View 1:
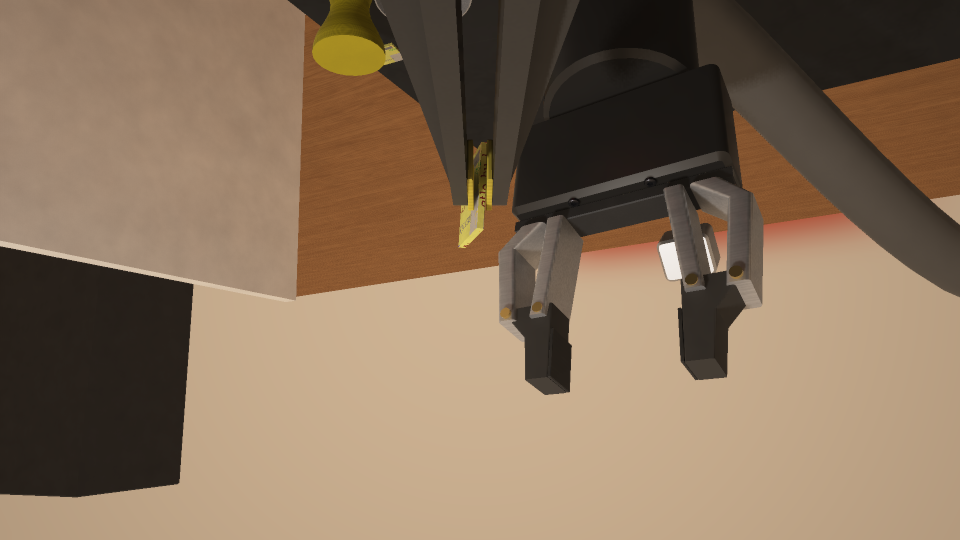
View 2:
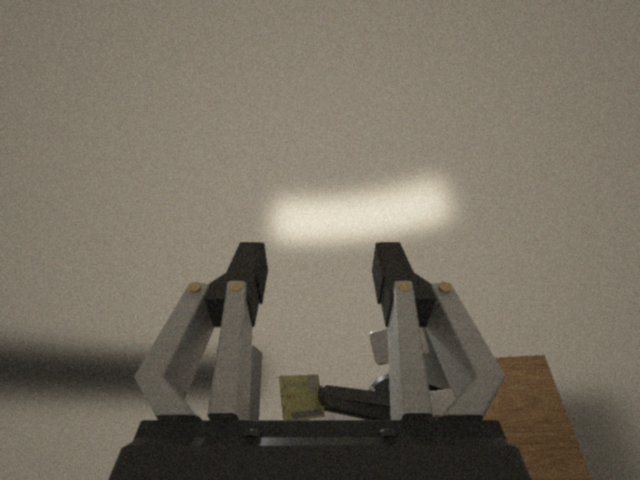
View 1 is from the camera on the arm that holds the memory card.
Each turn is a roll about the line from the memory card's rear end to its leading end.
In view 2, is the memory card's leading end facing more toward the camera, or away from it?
Toward
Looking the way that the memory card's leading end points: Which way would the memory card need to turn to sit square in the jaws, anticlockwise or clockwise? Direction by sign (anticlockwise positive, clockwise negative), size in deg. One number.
4
